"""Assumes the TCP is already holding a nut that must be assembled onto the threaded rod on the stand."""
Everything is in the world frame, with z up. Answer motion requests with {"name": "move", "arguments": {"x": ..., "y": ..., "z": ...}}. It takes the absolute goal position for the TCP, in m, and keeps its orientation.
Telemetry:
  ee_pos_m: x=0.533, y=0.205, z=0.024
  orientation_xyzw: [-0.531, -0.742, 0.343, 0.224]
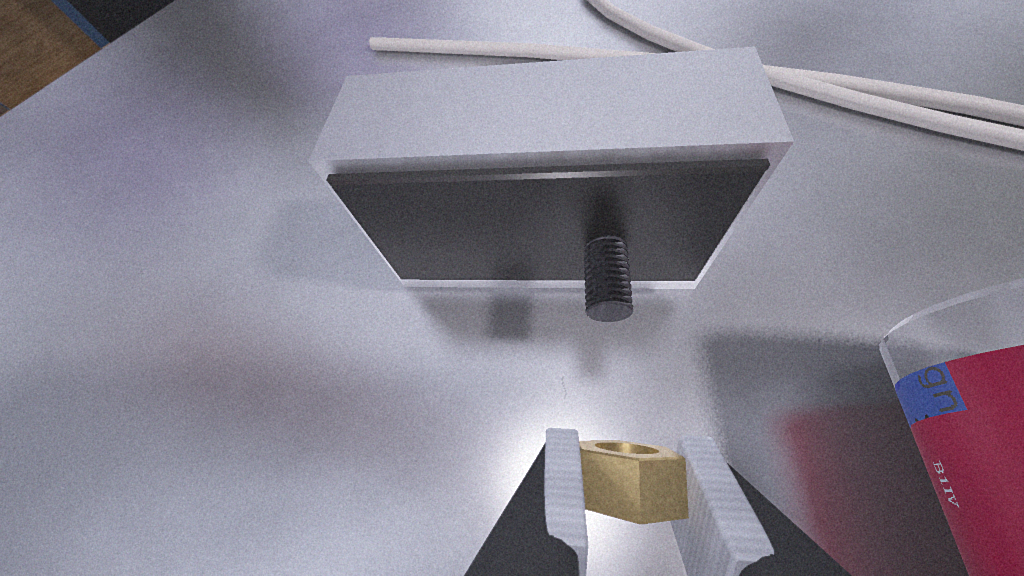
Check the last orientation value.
[-0.531, -0.742, 0.343, 0.224]
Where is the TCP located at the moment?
x=0.533, y=0.205, z=0.024
